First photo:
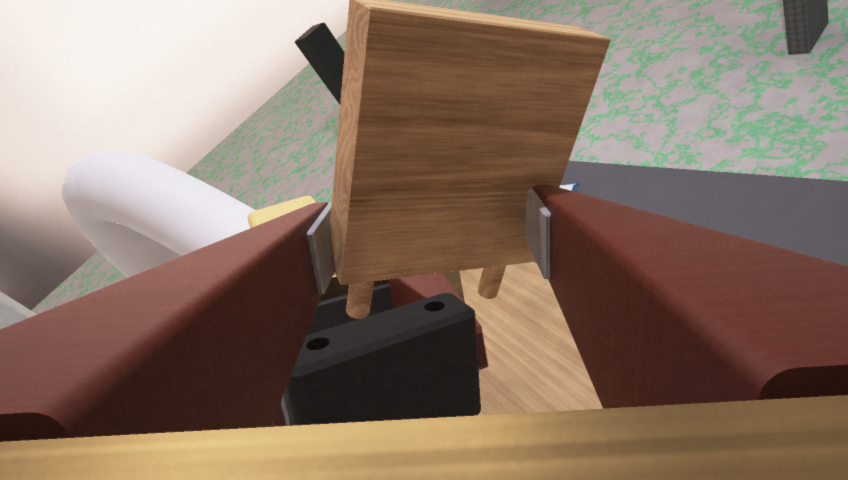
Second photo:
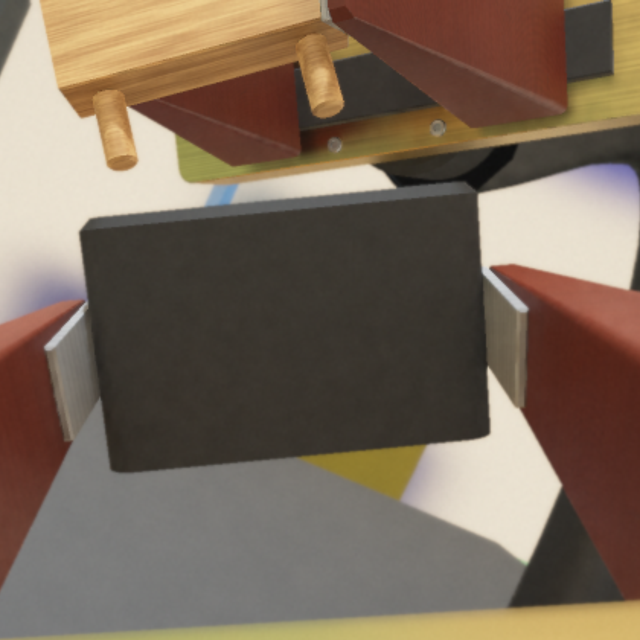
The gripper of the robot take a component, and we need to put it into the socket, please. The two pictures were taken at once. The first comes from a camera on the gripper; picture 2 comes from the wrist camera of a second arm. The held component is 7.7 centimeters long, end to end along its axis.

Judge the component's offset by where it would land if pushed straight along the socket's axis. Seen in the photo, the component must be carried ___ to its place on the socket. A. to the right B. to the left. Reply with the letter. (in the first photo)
B

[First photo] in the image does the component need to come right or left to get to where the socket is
left

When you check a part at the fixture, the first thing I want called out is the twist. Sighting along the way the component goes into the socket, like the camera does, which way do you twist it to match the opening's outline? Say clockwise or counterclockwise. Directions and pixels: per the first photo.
counterclockwise

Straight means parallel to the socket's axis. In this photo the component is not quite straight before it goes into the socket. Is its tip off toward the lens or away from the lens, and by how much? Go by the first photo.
Away from the lens, 13°

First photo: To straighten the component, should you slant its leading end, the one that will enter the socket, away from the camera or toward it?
toward

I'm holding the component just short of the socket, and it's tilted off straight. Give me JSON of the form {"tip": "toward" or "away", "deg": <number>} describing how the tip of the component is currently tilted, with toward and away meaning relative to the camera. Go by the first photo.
{"tip": "away", "deg": 13}

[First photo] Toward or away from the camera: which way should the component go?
Away from the camera

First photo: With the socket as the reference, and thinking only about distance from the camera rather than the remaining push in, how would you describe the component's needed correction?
Further from the camera

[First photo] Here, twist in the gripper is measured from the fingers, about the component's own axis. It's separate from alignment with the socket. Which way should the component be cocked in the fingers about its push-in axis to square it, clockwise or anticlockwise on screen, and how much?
clockwise, 24°

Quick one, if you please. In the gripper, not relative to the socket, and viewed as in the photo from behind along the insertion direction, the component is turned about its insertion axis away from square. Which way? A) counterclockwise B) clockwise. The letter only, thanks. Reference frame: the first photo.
A

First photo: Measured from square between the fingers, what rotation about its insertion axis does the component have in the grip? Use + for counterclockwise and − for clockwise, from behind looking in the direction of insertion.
24°

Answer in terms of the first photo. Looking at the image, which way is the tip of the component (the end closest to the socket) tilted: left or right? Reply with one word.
left
